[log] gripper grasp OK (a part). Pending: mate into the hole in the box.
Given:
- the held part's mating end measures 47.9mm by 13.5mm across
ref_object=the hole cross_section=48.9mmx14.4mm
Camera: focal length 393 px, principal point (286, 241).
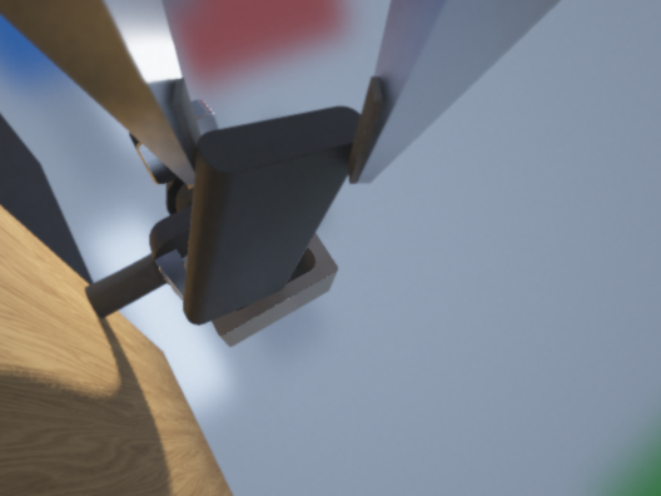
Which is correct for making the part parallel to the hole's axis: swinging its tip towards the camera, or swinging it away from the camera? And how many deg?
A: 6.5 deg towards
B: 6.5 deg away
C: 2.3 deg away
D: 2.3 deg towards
B

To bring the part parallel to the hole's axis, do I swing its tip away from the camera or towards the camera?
away

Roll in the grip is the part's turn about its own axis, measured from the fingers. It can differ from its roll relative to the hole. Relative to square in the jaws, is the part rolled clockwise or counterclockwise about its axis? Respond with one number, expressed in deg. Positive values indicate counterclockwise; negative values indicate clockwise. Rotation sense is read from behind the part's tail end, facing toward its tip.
29.4

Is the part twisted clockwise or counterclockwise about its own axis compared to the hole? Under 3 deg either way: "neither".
neither

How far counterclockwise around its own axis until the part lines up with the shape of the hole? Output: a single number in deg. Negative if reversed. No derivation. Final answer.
0.9

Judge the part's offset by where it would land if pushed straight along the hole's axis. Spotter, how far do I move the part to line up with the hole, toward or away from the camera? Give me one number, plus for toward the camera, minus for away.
-8 mm

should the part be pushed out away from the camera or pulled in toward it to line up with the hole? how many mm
pushed out away from the camera, 8 mm

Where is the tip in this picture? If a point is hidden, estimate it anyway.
(236, 293)

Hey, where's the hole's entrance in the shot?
(269, 276)

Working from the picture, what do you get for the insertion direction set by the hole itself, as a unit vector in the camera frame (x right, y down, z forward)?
[-0.01, 0.38, 0.92]

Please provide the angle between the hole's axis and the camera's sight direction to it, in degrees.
17.5 deg

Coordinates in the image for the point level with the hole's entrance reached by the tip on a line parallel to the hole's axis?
(239, 300)

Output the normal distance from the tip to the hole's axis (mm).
18 mm
